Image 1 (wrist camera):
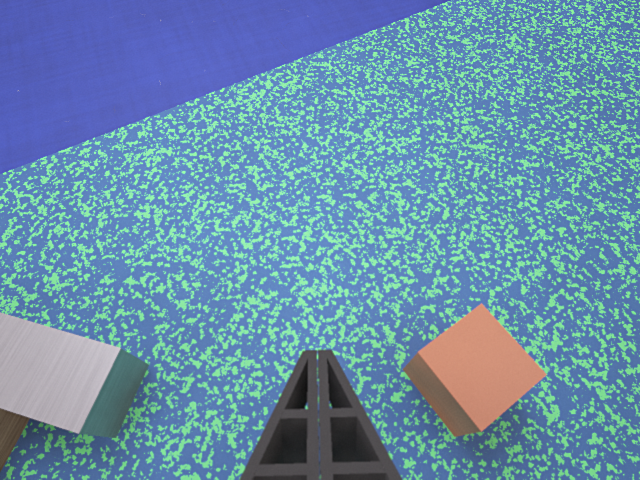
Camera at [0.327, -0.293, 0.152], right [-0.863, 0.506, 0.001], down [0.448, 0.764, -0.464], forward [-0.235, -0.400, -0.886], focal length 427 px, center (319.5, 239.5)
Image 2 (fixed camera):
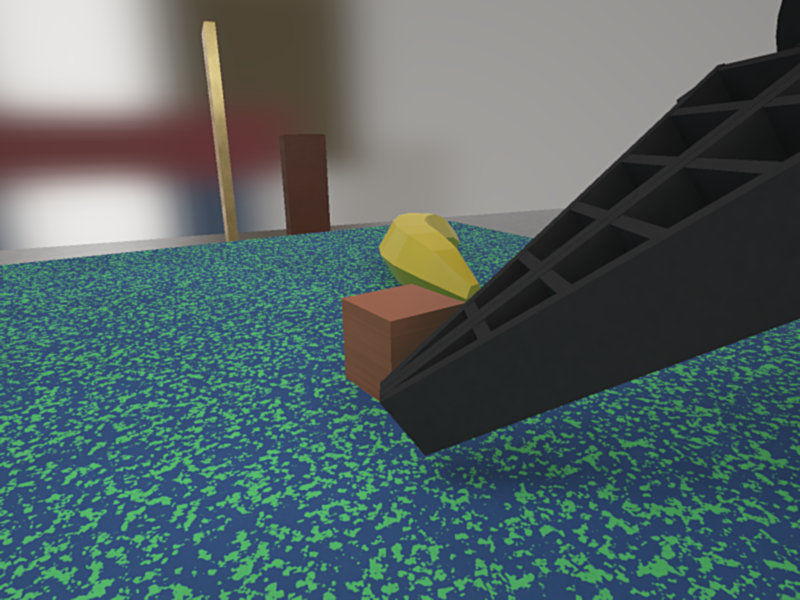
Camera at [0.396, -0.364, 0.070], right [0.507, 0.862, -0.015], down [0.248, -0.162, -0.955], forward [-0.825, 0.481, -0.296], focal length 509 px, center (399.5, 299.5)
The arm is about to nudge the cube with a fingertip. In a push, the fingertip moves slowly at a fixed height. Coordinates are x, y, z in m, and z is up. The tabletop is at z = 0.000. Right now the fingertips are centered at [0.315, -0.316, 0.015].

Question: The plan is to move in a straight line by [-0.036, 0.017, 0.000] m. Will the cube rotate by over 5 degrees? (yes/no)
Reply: yes
